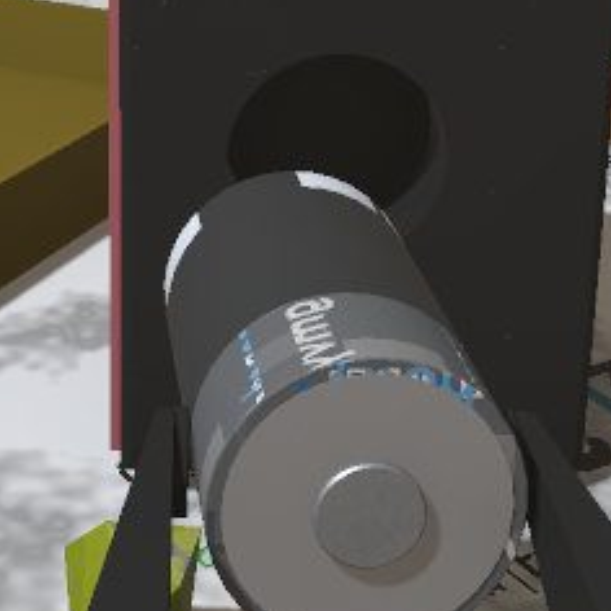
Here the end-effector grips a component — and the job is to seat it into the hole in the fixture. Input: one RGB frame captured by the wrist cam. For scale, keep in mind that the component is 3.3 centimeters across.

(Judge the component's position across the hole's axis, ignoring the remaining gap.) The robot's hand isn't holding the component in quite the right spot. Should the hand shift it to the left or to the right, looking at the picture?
It should shift it to the right.

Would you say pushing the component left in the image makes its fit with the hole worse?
Yes

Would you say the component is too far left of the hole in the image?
Yes

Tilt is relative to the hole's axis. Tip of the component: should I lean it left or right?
Right.

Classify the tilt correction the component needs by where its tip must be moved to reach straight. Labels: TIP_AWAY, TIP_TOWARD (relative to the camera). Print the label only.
TIP_TOWARD

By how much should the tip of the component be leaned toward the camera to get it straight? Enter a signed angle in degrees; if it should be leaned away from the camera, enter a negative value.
2.4°
